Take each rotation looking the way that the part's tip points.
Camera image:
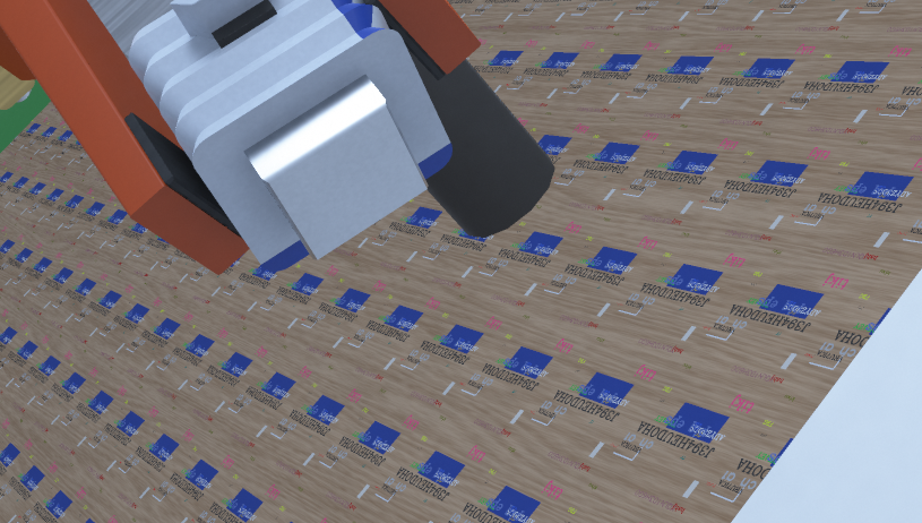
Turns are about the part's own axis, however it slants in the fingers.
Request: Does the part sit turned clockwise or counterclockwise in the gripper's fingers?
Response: counterclockwise

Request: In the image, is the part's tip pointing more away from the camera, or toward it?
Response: toward
